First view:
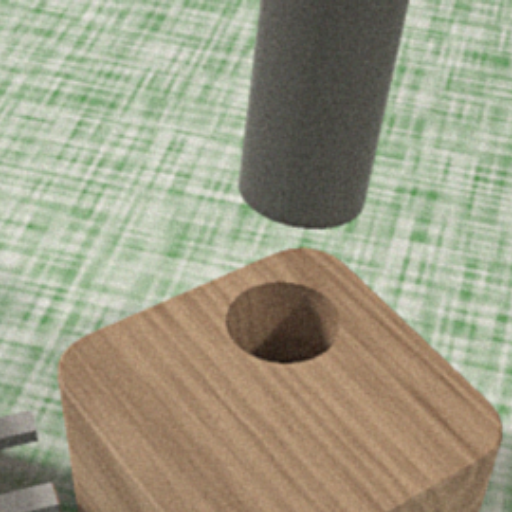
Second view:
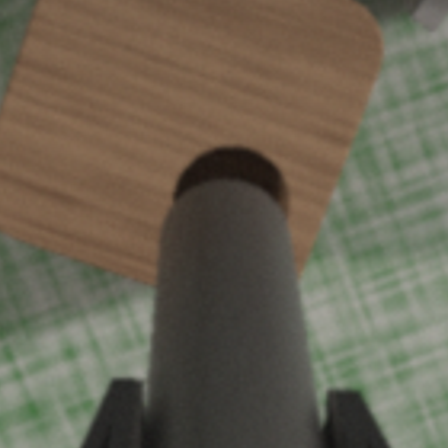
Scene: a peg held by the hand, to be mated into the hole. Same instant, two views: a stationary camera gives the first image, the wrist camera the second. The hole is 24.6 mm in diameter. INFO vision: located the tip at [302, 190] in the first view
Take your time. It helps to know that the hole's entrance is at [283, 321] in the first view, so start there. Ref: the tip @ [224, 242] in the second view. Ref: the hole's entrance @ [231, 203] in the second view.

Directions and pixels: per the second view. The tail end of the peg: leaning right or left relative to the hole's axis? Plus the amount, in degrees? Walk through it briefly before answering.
Tip at [224, 242]
50 mm back along its center line: [229, 362]
If it were straight, that would be at [237, 325]
The difference has a component of 7.2 px left
At about 6.74 px/mm, that's 7.2 / 6.74 = 1.1 mm
Its tail end leans asin(1.1 / 50) = 1° that way, so its tip points right
So: left, 1°
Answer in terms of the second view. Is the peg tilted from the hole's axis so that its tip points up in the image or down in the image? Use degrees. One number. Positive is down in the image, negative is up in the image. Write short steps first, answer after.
Tip at [224, 242]
50 mm back along its center line: [229, 362]
If it were straight, that would be at [237, 325]
The difference has a component of 37.3 px down in the image
At about 6.47 px/mm, that's 37.3 / 6.47 = 5.8 mm
Its tail end leans asin(5.8 / 50) = 7° that way, so its tip points up in the image
So: -7
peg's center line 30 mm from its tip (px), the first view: [327, 39]
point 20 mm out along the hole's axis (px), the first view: [288, 249]
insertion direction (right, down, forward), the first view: [-0.06, 0.62, 0.78]
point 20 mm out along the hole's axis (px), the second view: [235, 225]
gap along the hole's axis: 36.5 mm
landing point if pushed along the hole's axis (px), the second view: [218, 199]
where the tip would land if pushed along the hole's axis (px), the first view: [291, 329]
